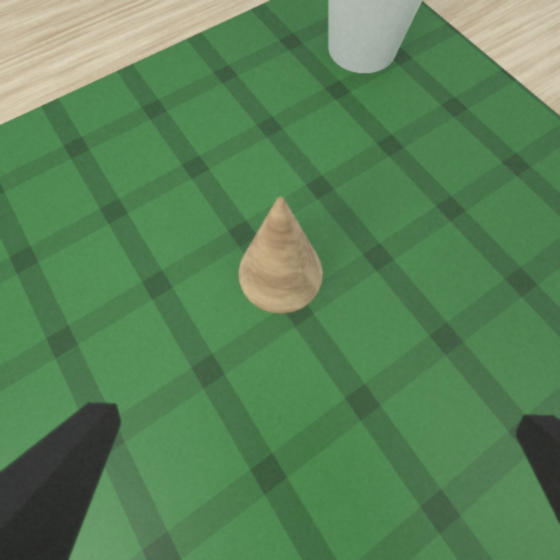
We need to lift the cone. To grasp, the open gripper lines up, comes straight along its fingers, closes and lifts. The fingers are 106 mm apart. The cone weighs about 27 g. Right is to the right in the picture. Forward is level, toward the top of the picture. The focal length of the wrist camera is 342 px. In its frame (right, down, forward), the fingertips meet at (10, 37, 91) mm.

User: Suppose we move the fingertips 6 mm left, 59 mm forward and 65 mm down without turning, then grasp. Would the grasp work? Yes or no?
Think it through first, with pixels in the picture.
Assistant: Open fingertips: (181, 279) and (393, 284)
Their height above the table: 18 mm
Way in: clear.
The fingers overlap it by 9 mm from their tips.
They meet a corner or a slope.
That's too steep for friction to hold.
Answer: No
